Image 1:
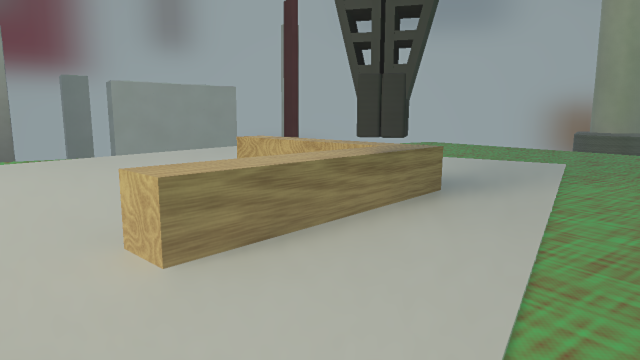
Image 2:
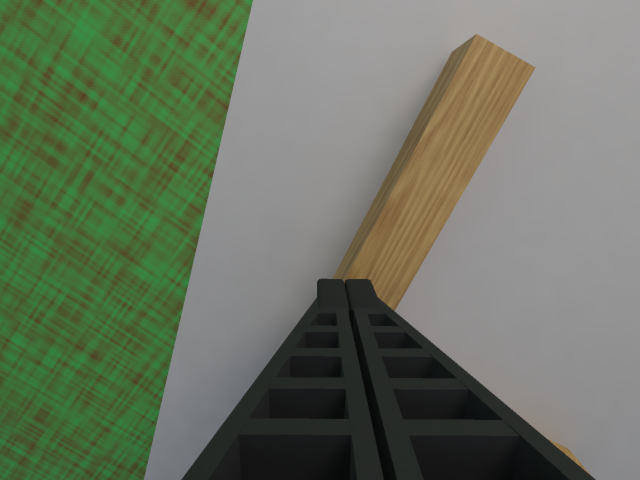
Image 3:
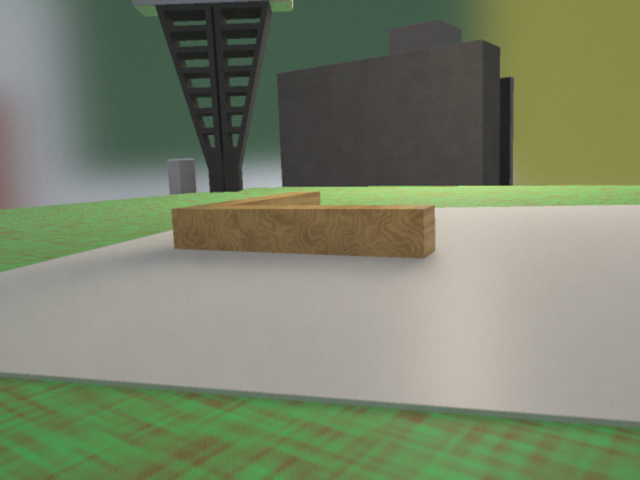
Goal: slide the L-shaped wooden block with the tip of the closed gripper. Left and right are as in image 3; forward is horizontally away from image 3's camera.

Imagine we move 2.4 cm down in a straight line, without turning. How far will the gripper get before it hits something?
About 0.7 cm
